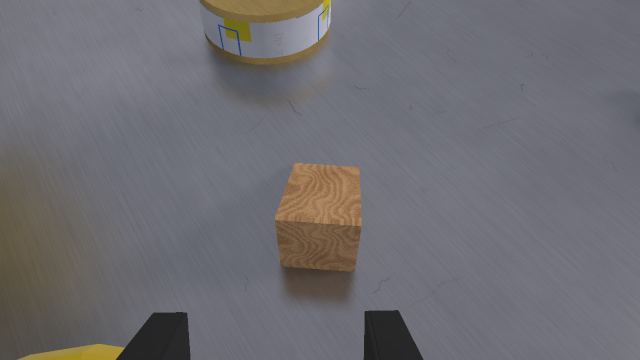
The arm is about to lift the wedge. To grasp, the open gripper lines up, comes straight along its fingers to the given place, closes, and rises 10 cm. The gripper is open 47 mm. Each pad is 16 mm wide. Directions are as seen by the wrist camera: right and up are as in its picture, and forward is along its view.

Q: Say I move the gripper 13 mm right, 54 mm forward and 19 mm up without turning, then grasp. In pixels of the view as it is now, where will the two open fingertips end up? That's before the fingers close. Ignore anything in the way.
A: (261, 241) and (384, 240)

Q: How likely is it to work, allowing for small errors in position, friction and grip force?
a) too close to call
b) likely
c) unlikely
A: c
